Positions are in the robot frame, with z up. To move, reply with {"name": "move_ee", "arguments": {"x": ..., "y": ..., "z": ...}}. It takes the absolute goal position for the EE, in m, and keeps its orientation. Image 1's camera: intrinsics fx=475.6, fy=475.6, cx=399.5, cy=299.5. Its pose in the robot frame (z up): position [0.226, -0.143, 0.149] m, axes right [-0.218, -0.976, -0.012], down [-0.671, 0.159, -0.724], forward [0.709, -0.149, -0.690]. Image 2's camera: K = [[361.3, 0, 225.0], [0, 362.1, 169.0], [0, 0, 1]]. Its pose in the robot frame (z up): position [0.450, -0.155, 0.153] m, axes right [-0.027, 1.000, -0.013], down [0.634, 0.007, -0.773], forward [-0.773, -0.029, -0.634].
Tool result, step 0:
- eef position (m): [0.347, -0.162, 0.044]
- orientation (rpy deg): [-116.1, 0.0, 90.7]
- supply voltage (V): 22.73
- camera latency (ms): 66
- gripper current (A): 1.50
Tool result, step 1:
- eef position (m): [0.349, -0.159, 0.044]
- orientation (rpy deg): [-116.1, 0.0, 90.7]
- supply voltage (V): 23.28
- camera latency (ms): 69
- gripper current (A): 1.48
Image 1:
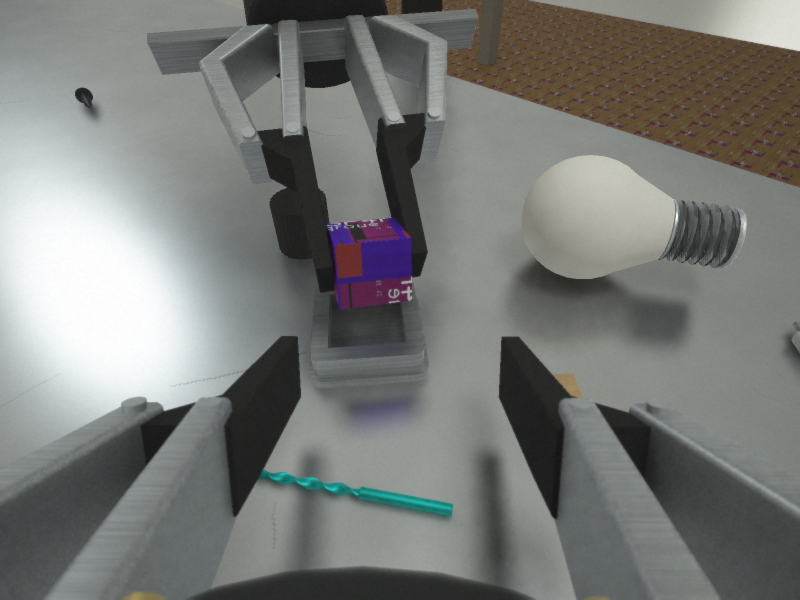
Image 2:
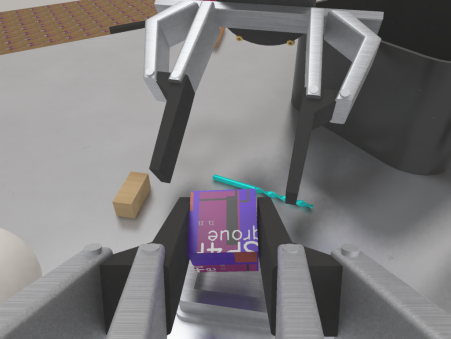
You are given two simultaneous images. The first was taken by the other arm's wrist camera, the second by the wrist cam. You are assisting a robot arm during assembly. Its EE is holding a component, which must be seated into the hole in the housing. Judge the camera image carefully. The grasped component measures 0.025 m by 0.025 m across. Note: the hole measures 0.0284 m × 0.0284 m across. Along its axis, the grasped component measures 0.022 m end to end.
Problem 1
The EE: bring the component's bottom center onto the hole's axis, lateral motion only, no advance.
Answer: {"name": "move_ee", "arguments": {"x": 0.350, "y": -0.157, "z": 0.044}}
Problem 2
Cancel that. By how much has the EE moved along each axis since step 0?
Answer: [0.002, 0.003, 0.000]
